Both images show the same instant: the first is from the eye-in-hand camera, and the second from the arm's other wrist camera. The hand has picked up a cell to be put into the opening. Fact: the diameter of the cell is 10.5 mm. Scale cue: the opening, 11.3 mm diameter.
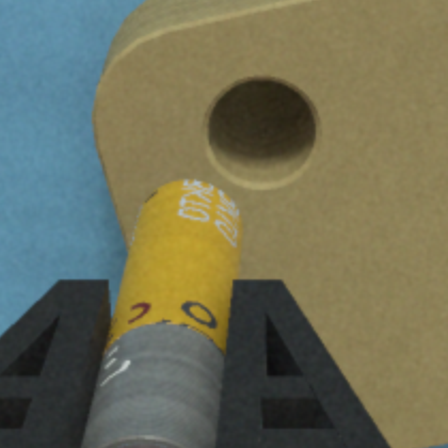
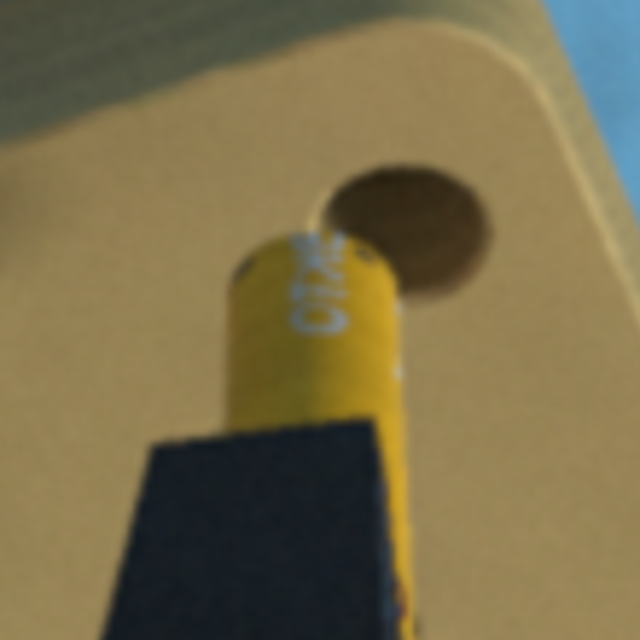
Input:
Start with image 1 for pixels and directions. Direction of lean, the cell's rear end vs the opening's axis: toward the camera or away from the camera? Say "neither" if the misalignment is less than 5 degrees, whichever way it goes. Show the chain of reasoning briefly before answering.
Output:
If it were straight, the cell would be seen about 24° from end-on
It's seen about 26° from end-on
Its rear end leans 26 - 24 = 2° away from the camera, so its tip points toward the camera
Final answer: neither
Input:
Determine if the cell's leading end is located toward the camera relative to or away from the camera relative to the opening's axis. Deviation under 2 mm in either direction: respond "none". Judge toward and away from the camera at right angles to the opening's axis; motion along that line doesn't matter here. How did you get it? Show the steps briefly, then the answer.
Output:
Image 1: tip at x=190, y=227, opening at x=261, y=134
Image 2: tip at x=311, y=295, opening at x=400, y=237
Let g be the gap along the axis, d the offset away from image 1's camera, and s the offset to the right in image 1
s ≈ -6.9 mm
In image 1 it looks 9.0 mm out along the axis: 0.34 g + 0.94 d + 0.07 s = 9.0
In image 2 it looks 2.8 mm out along the axis: 0.68 g + 0.73 s = 2.8
Solving: g = 11.5 mm, d = 5.9 mm
Final answer: Away
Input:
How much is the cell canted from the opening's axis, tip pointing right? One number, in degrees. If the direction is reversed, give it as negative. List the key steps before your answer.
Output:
Tip at x=190, y=227
30 mm back along its center line: x=163, y=392
If it were straight, that would be at x=175, y=381
The difference has a component of 11.7 px left
At about 12.68 px/mm, that's 11.7 / 12.68 = 0.9 mm
Its rear end leans asin(0.9 / 30) = 2° that way, so its tip points right
Final answer: 2
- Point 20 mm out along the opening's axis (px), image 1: x=263, y=209
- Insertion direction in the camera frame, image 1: [-0.03, -0.49, 0.87]
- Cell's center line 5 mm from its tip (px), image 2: x=312, y=354
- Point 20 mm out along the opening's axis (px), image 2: x=425, y=474
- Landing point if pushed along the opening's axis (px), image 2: x=303, y=165
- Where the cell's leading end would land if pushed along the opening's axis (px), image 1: x=194, y=183
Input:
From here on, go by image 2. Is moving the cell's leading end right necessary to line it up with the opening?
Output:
Yes
